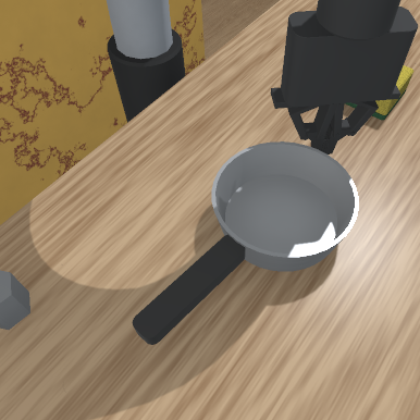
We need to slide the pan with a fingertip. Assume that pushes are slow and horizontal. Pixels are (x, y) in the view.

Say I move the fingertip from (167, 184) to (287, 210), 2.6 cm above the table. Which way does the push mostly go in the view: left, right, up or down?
right

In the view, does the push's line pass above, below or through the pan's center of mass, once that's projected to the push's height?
Through it

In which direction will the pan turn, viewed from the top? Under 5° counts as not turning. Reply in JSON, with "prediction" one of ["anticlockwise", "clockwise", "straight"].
{"prediction": "straight"}
